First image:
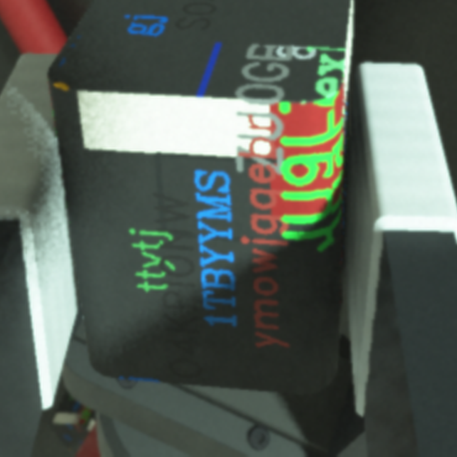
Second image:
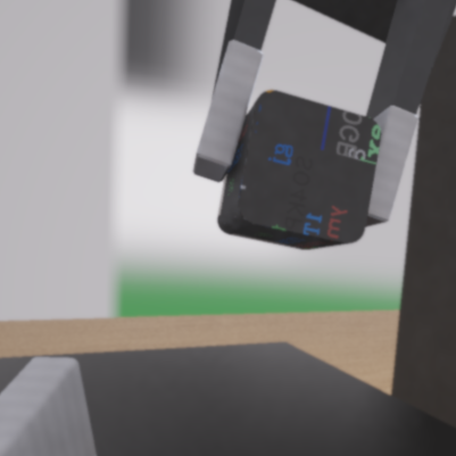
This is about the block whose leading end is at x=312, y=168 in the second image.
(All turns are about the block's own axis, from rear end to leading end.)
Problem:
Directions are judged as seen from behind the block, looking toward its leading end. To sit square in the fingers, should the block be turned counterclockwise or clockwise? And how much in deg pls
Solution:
Counterclockwise, 6°
